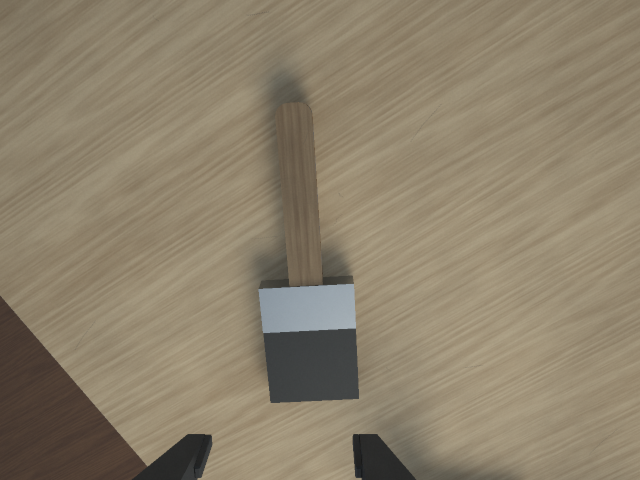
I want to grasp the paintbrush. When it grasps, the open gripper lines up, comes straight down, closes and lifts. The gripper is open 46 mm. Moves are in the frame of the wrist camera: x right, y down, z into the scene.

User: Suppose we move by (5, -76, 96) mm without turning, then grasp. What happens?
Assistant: It's held firmly, and lifts cleanly.

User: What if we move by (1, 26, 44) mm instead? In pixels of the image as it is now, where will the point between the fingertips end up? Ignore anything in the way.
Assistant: (293, 456)

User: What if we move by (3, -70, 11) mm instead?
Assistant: (294, 225)
